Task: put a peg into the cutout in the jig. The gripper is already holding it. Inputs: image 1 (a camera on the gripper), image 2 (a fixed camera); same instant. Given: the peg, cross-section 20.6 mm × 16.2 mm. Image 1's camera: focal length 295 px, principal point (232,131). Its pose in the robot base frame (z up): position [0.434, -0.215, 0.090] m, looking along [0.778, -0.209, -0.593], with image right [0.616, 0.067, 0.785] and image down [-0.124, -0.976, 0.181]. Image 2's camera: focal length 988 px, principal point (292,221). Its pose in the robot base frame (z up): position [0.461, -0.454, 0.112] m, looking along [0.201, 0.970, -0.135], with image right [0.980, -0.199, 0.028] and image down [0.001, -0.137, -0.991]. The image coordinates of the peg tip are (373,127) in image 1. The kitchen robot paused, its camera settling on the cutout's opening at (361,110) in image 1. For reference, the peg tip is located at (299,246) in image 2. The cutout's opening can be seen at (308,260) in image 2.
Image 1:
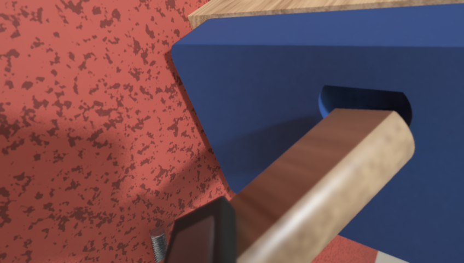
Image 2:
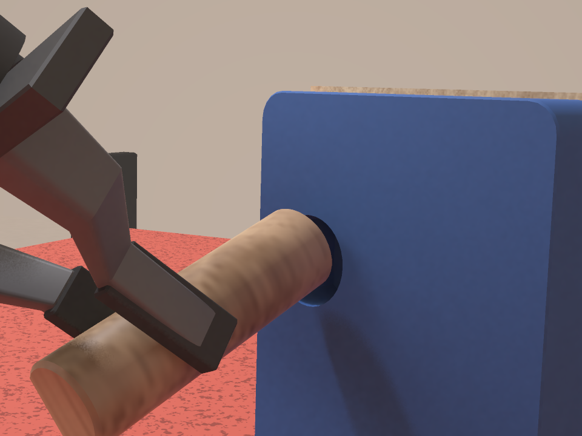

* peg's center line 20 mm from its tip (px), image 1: (316,181)
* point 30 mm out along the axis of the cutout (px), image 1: (313,201)
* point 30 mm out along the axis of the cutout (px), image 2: (214,274)
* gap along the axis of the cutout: 4 mm
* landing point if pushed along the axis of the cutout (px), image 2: (312,244)
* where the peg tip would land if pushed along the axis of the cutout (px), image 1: (378,116)
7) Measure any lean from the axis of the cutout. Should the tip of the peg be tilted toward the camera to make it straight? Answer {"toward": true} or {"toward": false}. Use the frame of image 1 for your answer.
{"toward": false}
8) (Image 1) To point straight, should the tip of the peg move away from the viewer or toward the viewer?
away
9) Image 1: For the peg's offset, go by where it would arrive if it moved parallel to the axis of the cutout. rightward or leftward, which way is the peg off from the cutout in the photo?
rightward
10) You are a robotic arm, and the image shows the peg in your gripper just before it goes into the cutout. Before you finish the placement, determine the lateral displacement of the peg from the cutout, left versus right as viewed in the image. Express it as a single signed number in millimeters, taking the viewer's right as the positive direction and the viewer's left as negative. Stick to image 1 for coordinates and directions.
+4 mm
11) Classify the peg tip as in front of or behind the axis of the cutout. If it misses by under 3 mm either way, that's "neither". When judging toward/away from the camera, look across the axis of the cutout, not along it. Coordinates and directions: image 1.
neither
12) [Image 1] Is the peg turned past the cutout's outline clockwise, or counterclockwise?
counterclockwise
